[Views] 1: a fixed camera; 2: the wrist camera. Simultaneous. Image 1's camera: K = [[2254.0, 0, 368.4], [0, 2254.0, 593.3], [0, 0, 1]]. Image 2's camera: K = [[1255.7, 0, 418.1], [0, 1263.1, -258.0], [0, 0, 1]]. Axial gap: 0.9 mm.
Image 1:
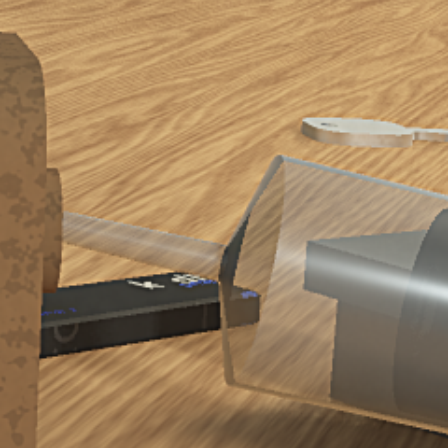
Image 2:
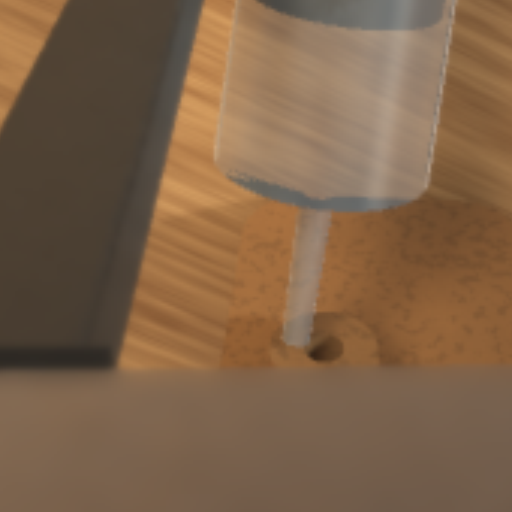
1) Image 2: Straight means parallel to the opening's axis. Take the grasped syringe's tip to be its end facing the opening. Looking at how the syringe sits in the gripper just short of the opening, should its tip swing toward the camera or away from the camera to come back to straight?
Its tip should swing 10° away from the camera.

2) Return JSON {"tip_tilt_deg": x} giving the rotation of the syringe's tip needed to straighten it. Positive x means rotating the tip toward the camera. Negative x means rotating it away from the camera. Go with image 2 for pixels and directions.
{"tip_tilt_deg": -10}

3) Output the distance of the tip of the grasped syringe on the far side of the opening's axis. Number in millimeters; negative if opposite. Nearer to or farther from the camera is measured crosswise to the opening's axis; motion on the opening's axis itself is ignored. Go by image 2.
0.2

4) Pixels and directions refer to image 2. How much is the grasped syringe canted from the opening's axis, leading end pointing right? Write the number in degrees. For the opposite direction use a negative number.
-5

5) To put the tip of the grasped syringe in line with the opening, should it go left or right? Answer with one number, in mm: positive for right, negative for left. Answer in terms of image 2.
3.1

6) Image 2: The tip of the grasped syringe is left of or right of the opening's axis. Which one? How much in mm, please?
Left, 3.1 mm

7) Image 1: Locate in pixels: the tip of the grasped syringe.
[60, 226]

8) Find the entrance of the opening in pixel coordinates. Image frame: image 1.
[55, 230]

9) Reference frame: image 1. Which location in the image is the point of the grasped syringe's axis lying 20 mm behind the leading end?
[262, 273]

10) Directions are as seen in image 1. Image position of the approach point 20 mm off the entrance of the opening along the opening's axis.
[263, 239]

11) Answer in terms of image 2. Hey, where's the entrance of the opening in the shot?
[324, 348]

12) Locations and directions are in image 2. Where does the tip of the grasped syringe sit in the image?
[295, 339]

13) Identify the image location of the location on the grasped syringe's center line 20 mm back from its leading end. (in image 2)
[323, 155]

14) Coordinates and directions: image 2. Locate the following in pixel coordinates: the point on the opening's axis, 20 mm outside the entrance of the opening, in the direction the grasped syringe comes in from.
[334, 178]

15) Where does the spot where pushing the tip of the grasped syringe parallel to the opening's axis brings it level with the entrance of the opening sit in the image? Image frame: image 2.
[295, 346]

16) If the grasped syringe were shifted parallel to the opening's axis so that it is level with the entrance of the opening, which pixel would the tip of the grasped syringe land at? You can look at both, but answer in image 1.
[51, 226]
